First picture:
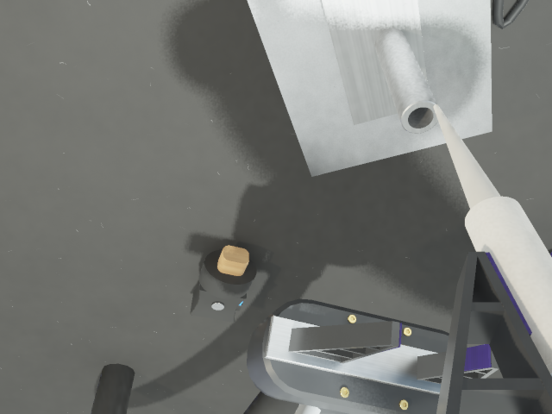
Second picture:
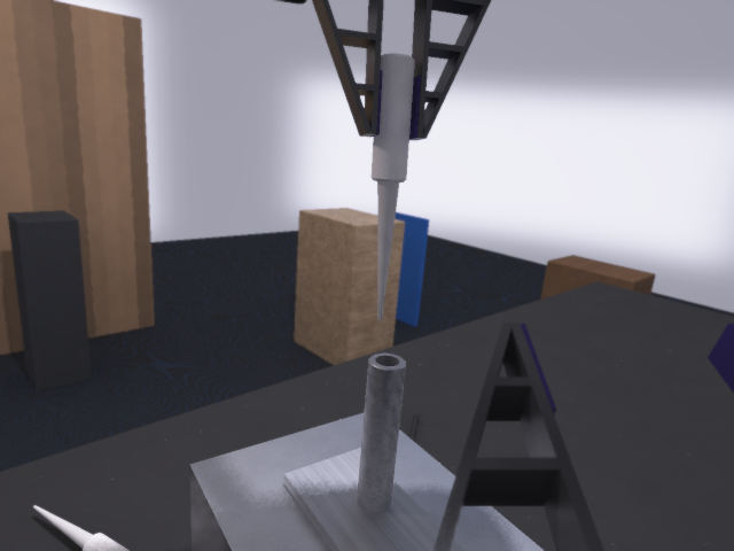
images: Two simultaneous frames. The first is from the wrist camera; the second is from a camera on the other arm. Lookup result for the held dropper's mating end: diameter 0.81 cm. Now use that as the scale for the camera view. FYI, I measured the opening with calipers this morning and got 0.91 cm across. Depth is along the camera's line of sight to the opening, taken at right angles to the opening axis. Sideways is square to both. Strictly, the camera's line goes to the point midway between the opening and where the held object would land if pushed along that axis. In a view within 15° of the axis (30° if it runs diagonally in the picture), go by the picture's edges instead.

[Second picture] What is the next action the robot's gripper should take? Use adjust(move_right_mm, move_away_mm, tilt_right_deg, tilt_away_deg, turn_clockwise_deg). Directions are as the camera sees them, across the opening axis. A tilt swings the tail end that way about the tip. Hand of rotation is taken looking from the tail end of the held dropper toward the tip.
adjust(4.3, -11.3, 2, -3, 0)
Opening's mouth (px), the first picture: (420, 118)
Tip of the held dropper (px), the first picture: (435, 106)
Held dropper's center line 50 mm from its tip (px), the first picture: (487, 206)
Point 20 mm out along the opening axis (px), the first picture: (434, 151)
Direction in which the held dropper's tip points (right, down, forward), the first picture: [0.01, -0.65, 0.76]
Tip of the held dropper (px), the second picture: (379, 319)
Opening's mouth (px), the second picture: (387, 360)
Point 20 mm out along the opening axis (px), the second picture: (392, 310)
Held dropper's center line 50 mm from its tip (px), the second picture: (388, 190)
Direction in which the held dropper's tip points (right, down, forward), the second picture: [-0.05, 0.97, 0.22]
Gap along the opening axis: 12 mm
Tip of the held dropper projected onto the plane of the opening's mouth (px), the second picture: (377, 347)
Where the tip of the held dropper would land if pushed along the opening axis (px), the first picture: (427, 88)
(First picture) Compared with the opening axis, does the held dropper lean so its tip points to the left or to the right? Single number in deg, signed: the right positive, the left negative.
-1
